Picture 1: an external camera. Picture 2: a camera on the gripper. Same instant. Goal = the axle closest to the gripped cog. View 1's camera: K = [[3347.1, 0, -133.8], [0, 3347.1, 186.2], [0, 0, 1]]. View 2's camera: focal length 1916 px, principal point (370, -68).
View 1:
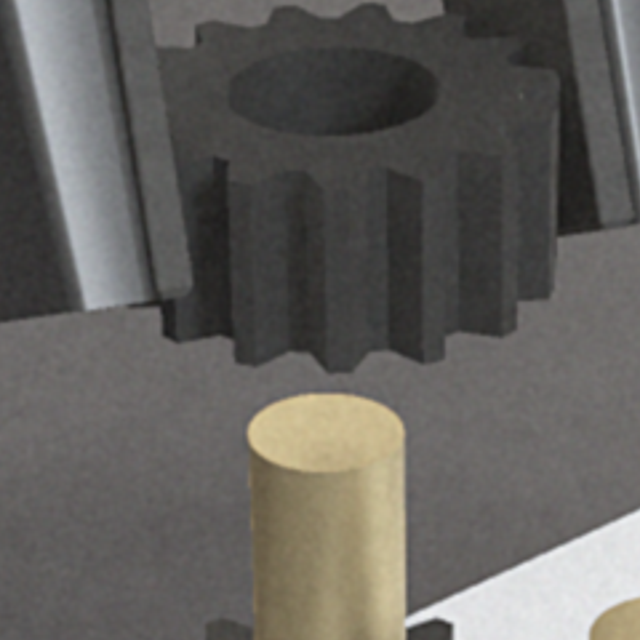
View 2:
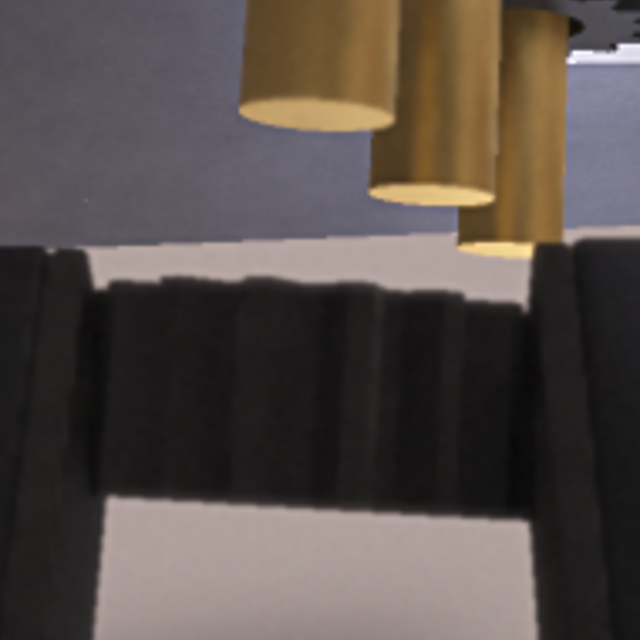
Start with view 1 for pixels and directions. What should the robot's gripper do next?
It's lined up and straight, so push it straight on.
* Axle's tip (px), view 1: (325, 432)
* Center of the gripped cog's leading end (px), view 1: (335, 266)
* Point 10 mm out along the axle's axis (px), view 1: (323, 286)
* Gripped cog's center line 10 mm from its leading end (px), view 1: (332, 114)
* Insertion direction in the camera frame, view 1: [0.08, 0.90, 0.43]
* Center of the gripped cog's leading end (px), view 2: (319, 303)
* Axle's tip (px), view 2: (316, 115)
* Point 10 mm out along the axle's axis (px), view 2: (305, 283)
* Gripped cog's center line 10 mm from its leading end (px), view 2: (307, 480)
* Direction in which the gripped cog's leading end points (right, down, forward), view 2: [0.06, -0.96, 0.29]
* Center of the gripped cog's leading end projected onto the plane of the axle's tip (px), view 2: (330, 116)
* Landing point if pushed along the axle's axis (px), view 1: (338, 429)
